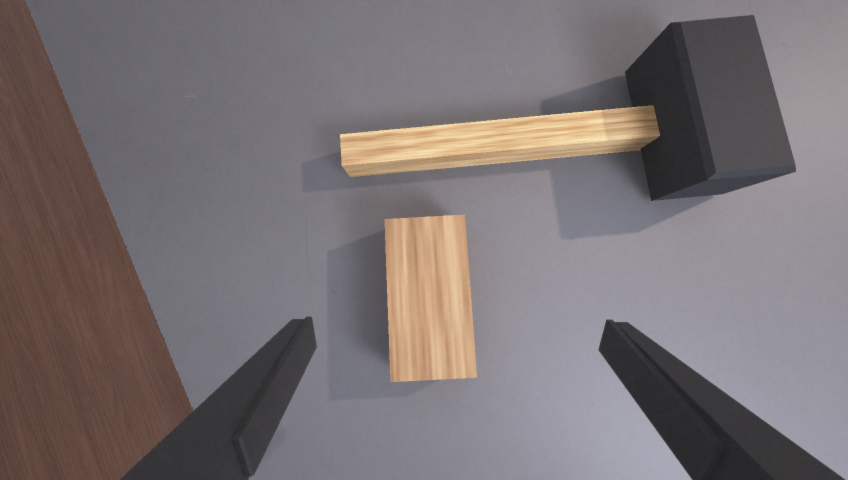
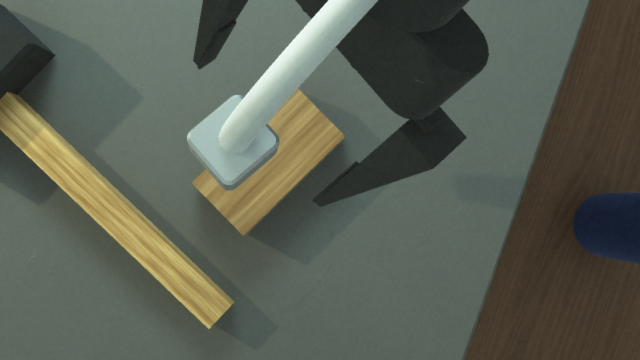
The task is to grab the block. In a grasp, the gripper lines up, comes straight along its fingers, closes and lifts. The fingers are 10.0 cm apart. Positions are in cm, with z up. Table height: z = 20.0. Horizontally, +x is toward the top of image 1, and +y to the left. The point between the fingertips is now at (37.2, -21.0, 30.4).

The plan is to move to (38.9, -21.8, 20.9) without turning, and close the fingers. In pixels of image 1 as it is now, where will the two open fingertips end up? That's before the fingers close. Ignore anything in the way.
(380, 282) and (532, 284)

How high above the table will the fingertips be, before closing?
0.9 cm

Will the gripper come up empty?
No

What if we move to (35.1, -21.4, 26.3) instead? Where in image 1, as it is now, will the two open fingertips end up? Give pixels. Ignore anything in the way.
(354, 363) and (567, 366)

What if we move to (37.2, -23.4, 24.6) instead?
(398, 315) and (587, 317)

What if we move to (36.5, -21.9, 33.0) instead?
(311, 374) and (694, 379)

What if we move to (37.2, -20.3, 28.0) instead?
(319, 323) and (554, 325)
